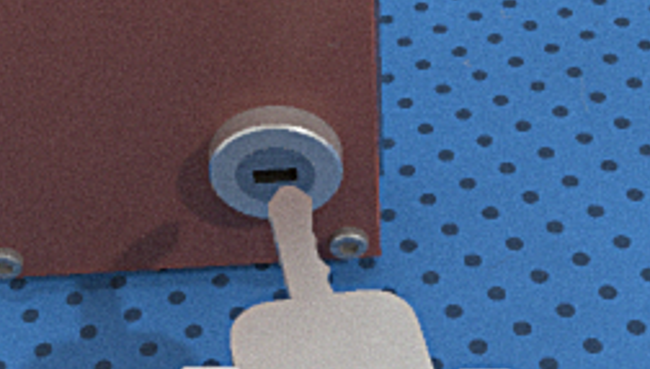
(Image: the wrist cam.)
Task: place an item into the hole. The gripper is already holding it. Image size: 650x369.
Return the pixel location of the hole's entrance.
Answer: (275,175)

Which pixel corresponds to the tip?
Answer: (286,191)

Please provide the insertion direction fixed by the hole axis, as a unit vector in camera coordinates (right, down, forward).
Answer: [0.01, -0.79, 0.61]

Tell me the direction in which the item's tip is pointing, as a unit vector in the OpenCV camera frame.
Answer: [-0.17, -0.76, 0.62]

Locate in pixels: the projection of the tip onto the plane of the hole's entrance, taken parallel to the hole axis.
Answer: (286,147)

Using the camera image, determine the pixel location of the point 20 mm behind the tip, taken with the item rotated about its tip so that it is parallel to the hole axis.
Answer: (287,301)

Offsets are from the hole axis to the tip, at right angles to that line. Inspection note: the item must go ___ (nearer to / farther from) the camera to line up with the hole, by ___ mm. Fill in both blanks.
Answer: Farther from, 6.0 mm

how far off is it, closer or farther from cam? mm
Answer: closer, 6.0 mm

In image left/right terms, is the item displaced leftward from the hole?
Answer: No

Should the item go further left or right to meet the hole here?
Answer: left
